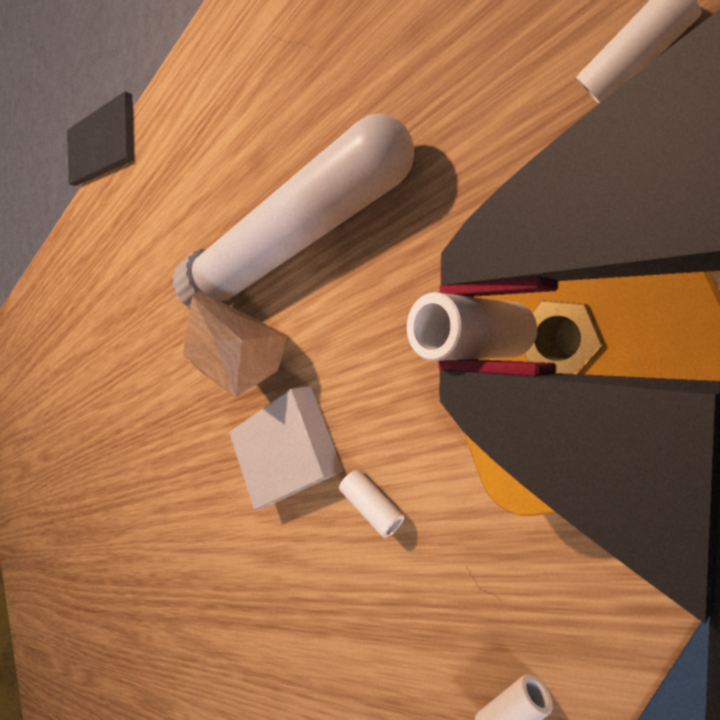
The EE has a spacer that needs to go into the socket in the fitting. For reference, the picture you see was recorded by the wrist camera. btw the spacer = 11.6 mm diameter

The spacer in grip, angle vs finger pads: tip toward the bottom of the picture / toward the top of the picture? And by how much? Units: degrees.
down, 1°
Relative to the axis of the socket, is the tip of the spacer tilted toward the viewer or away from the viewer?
toward
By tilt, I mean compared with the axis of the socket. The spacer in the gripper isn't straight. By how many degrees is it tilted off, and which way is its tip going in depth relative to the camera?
7°, tip toward the camera
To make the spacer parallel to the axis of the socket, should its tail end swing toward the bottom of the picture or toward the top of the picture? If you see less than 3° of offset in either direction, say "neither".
neither
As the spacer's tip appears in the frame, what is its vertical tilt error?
Tip tilted down
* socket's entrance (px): [556, 338]
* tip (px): [510, 329]
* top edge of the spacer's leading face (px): [510, 302]
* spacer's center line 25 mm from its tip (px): [436, 326]
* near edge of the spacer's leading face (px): [537, 328]
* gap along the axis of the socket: 29.7 mm
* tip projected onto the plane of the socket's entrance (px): [556, 329]
